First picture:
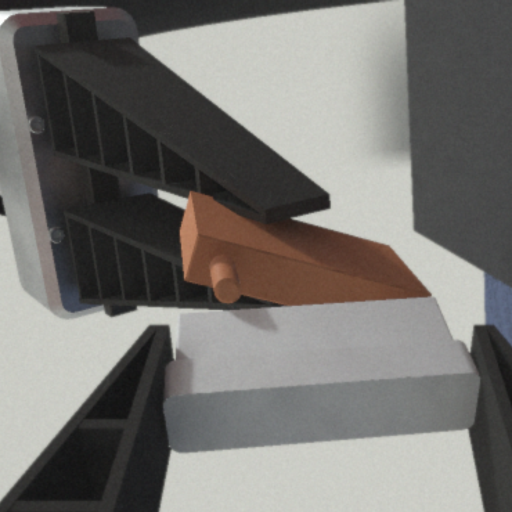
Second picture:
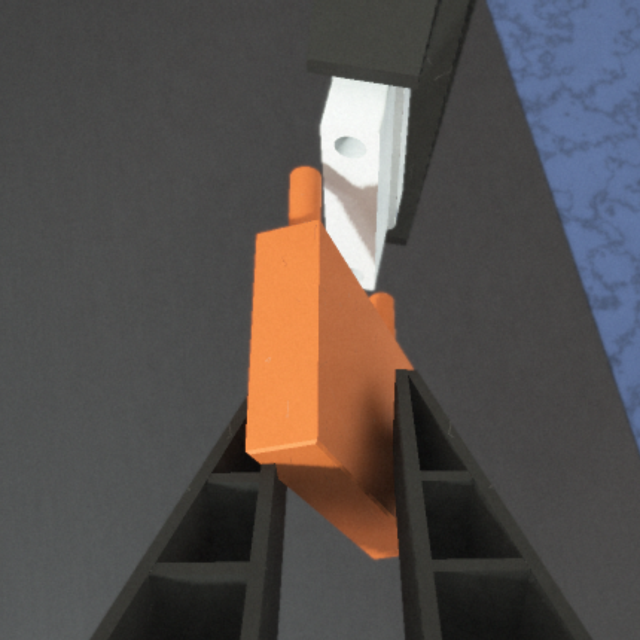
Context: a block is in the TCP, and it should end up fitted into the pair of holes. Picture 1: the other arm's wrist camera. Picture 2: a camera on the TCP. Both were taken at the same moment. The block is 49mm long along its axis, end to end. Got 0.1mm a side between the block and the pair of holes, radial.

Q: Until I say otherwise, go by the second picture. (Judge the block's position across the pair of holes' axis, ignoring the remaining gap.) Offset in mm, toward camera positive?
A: -4 mm

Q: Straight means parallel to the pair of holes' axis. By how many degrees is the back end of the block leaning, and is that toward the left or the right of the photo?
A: 11°, toward the right.

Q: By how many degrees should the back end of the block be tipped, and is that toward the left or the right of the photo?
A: 11°, toward the left.

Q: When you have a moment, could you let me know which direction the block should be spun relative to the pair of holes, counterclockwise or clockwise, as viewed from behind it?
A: Clockwise

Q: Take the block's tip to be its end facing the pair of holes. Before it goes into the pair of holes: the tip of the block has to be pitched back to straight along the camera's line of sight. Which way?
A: Toward the lens

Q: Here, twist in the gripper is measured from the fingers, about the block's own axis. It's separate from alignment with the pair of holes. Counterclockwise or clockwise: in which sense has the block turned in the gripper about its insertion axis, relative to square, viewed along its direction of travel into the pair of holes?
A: Counterclockwise
